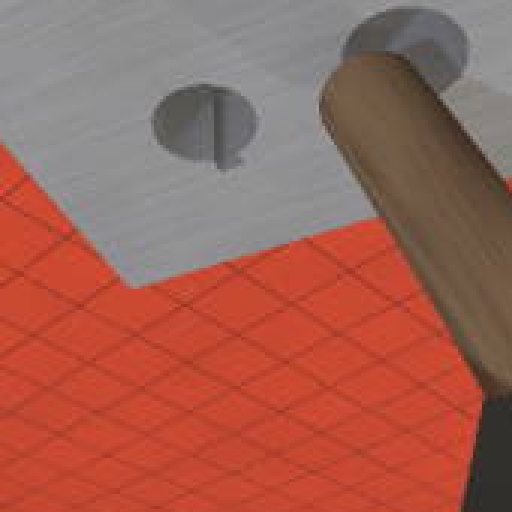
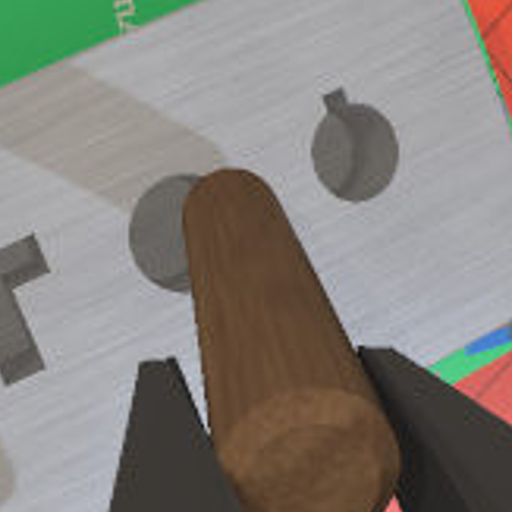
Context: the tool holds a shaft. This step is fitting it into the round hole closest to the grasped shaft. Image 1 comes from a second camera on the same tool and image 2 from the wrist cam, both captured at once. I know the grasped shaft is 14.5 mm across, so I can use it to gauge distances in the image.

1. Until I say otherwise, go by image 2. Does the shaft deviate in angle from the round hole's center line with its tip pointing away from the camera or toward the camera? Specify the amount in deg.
11.0° away
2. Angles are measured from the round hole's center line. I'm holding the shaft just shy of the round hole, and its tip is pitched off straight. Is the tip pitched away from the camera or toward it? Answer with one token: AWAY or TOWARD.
AWAY
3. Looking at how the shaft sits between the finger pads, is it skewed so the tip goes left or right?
right
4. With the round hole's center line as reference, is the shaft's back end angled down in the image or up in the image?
down
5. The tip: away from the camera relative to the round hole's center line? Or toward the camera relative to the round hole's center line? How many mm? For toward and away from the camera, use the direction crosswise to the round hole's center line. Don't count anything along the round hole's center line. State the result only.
4.9 mm away
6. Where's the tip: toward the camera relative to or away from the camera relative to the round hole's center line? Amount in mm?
4.9 mm away
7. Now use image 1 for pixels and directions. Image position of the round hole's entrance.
[405, 57]
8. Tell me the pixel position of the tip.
[365, 91]
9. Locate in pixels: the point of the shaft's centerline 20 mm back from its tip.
[422, 172]
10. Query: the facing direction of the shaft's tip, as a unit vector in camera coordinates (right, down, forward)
[-0.25, -0.65, 0.72]
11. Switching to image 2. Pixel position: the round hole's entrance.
[186, 233]
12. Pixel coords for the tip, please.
[230, 214]
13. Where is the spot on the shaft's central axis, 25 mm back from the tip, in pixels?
[246, 264]
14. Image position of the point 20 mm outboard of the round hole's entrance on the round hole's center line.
[228, 245]
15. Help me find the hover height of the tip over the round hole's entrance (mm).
3.4
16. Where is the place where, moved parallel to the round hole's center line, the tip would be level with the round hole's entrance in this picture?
[222, 212]
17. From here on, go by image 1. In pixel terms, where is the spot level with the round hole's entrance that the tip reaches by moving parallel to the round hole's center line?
[362, 74]
